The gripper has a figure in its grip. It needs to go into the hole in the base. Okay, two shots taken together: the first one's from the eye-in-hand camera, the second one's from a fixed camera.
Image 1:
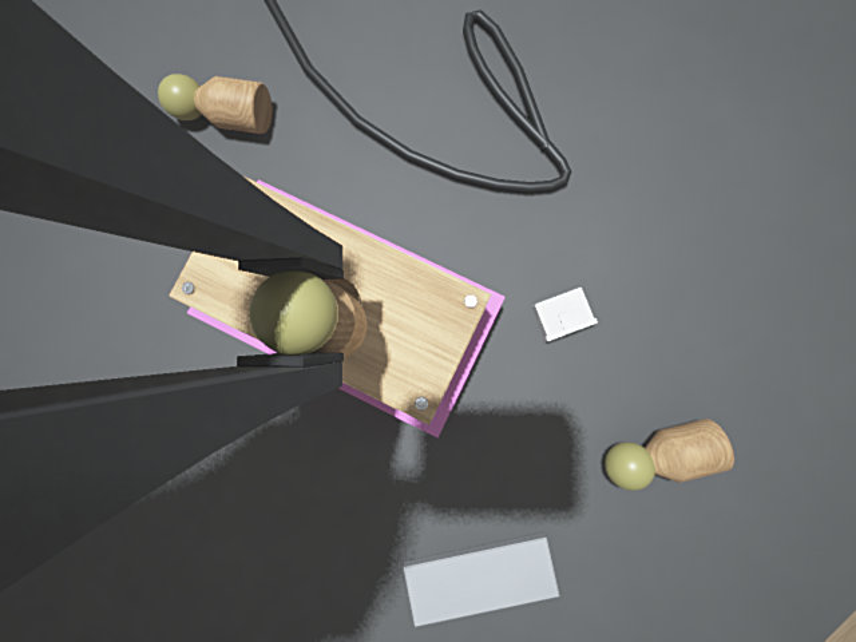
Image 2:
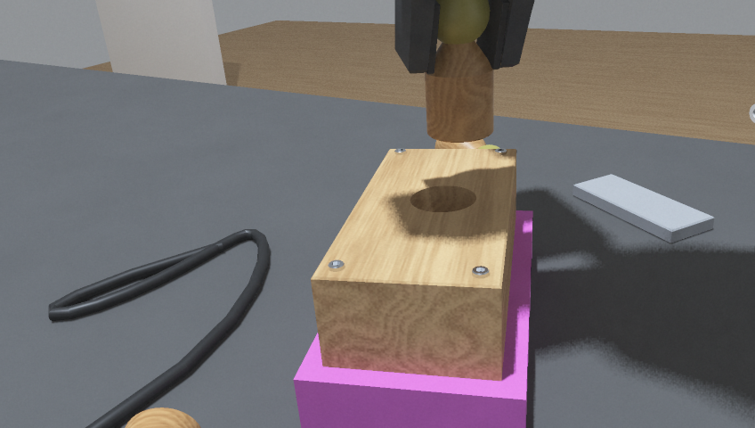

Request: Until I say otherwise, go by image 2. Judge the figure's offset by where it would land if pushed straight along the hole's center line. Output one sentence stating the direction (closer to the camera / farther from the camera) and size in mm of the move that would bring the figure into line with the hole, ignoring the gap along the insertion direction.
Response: Move it 7.2 mm closer to the camera.
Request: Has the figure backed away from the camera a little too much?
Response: Yes
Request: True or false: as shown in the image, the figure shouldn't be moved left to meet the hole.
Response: False
